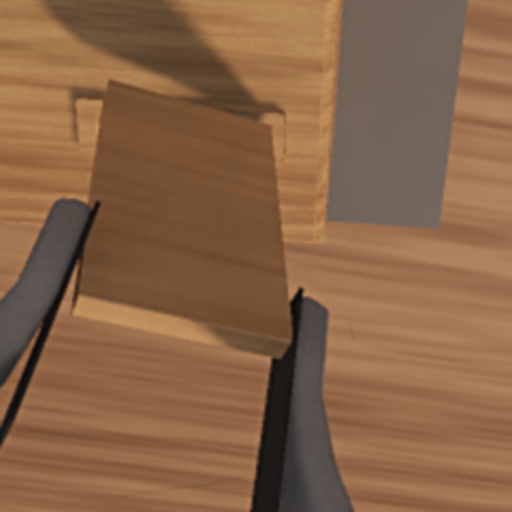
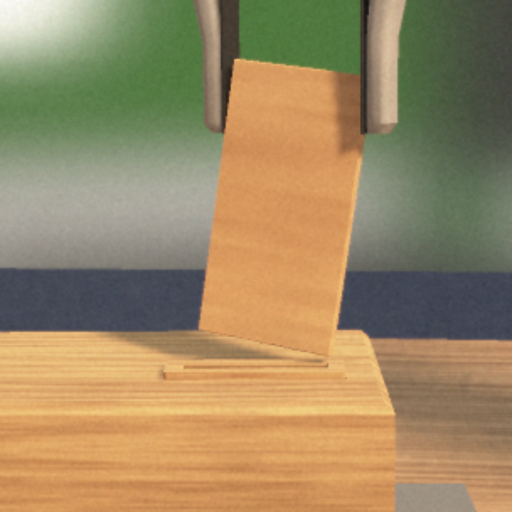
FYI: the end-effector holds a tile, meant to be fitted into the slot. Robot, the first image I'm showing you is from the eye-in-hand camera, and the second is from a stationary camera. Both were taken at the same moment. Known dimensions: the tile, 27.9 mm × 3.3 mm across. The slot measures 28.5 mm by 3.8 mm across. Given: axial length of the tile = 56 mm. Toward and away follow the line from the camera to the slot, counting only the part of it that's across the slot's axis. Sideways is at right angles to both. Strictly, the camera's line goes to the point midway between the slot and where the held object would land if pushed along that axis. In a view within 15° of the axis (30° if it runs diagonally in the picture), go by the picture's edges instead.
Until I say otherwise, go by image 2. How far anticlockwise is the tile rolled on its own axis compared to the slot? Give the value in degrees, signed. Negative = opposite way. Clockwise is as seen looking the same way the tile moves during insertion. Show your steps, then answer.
Across its leading end, its midline runs from (201, 328) to (330, 355)
Matched to the slot, that would run from (196, 332) to (333, 351)
So it's rolled about 18° clockwise
Answer: -18
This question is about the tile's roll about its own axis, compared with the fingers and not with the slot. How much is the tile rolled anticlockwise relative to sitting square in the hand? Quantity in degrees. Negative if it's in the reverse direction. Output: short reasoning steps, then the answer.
Across its leading end, its midline runs from (201, 328) to (330, 355)
Square in the fingers, that would run from (204, 327) to (328, 356)
So it's rolled about 6° anticlockwise
Answer: 6
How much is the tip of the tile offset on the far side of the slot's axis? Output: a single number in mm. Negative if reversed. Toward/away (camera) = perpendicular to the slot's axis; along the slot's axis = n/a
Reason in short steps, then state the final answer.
Image 2: leading end at (264, 341), slot at (254, 365)
Image 1: leading end at (189, 110), slot at (181, 133)
Let g be the gap along the axis, d the offset away from image 2's camera, and s the offset to the right in image 2
s ≈ 2.1 mm
In image 2 it looks 4.8 mm out along the axis: 0.97 g + 0.22 d = 4.8
In image 1 it looks -4.2 mm out along the axis: 0.54 g - 0.81 d - 0.24 s = -4.2
Solving: g = 3.4 mm, d = 6.8 mm
Answer: 6.8
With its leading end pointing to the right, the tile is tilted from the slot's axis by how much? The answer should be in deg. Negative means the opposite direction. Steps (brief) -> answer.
Leading end at (264, 341)
50 mm back along its center line: (299, 95)
If it were straight, that would be at (262, 93)
The difference has a component of 37.1 px to the right
At about 5.07 px/mm, that's 37.1 / 5.07 = 7.3 mm
Its back end leans asin(7.3 / 50) = 8° that way, so its leading end points to the left
Answer: -8
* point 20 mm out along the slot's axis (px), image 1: (160, 199)
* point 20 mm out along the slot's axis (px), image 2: (253, 266)
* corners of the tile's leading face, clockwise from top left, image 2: (198, 329), (204, 327), (332, 354), (328, 356)
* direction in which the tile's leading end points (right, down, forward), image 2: [-0.13, 0.98, 0.14]
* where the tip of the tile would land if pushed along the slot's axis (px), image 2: (265, 358)
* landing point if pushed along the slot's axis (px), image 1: (192, 100)
